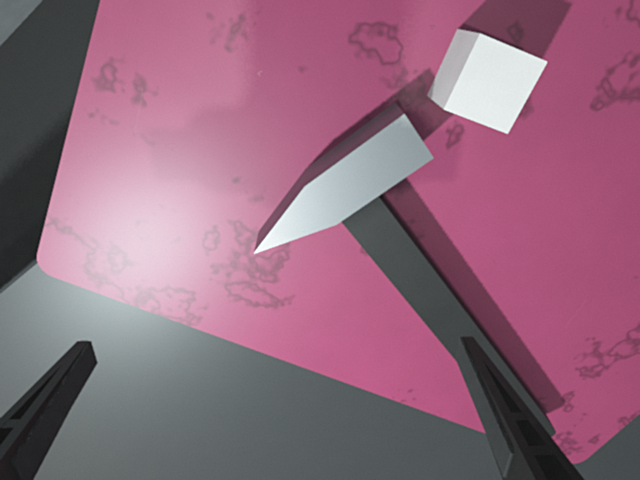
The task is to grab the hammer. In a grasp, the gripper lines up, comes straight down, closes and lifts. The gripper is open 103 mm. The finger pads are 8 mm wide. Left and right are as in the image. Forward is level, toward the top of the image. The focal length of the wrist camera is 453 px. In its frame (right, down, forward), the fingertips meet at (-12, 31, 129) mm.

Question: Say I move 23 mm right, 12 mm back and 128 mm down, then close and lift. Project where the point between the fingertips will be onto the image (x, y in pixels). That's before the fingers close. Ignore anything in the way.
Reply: (336, 206)

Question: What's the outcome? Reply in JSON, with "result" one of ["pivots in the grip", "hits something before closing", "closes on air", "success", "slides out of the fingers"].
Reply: {"result": "slides out of the fingers"}

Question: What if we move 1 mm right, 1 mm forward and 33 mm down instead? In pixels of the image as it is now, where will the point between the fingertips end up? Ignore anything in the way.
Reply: (286, 281)

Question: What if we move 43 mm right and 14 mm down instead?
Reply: (417, 317)
